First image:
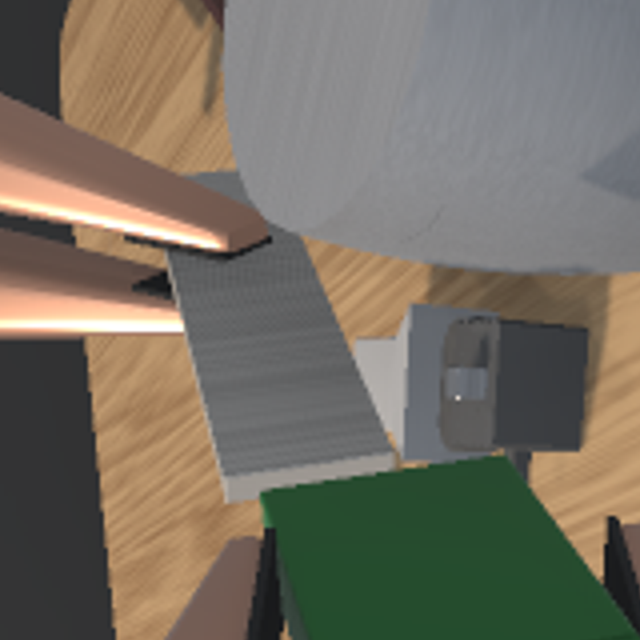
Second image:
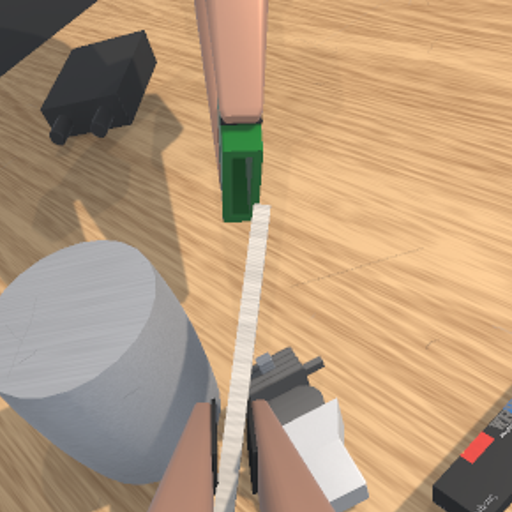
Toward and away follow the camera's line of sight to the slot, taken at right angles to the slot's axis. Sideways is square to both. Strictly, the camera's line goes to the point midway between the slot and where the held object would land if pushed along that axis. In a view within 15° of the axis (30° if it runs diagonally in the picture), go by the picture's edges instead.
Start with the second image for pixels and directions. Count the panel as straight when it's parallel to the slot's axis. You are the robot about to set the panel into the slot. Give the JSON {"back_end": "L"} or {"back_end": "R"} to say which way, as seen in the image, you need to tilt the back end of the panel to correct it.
{"back_end": "R"}
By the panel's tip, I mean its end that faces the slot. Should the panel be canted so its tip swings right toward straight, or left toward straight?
Left
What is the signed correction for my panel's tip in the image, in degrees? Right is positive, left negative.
-9°
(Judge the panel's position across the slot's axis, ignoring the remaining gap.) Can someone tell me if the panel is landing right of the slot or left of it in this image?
It's landing right of it.
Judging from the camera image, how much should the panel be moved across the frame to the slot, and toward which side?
4 mm toward the left
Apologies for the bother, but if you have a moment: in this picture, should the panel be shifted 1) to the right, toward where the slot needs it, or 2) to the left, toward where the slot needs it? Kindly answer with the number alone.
2
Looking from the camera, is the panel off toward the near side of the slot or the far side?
Near side
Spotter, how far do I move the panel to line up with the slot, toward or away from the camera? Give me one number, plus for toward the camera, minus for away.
-5 mm
